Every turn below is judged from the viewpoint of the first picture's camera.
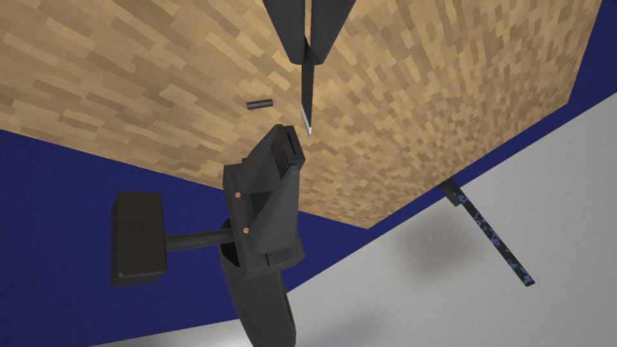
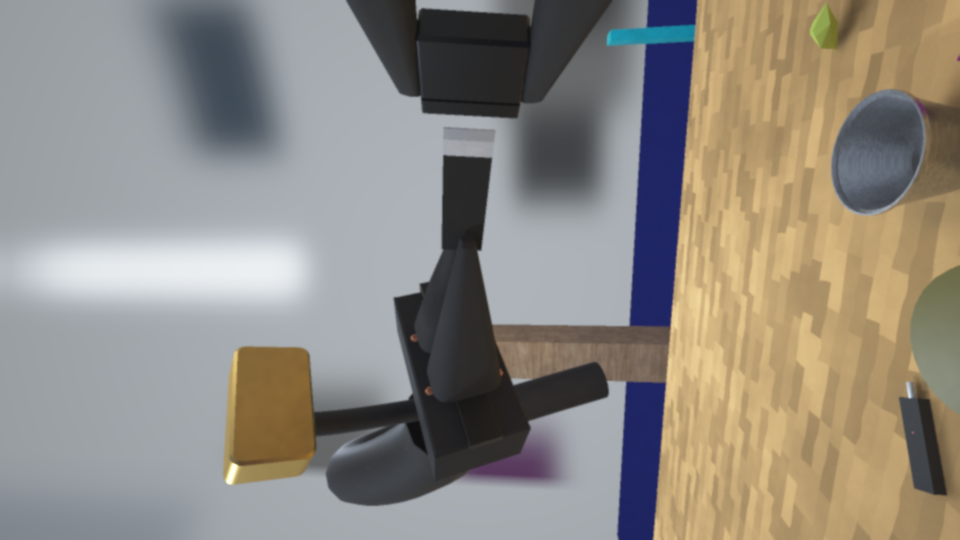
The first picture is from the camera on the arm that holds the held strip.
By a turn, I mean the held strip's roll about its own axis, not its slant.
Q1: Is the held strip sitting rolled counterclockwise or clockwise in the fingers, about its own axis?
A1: Counterclockwise
